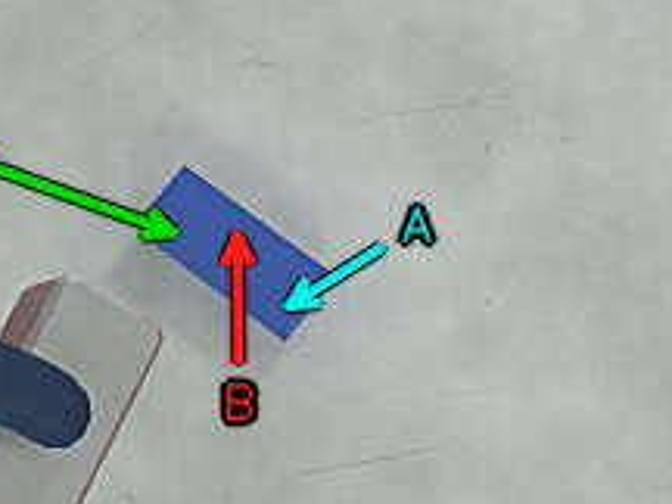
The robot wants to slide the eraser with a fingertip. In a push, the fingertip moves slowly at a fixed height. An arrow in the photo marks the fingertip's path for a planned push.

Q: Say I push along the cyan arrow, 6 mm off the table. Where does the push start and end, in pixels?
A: From (380, 248) to (289, 305)

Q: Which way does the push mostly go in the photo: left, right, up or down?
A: left

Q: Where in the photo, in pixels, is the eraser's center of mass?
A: (234, 252)

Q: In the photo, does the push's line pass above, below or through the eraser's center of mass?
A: Below it

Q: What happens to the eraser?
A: It slides, and turns clockwise by about 25° (seen from above).
